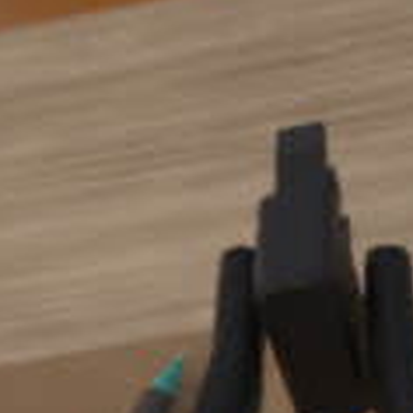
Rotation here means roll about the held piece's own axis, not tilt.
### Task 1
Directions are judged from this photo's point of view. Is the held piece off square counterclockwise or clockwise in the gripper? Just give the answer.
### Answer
Counterclockwise
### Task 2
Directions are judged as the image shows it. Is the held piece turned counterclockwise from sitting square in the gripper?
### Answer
Yes
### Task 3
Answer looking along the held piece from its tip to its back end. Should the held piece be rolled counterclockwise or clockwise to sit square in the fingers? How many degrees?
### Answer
Counterclockwise, 13 deg
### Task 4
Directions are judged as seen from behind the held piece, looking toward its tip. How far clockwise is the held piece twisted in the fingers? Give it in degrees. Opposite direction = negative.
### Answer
-13
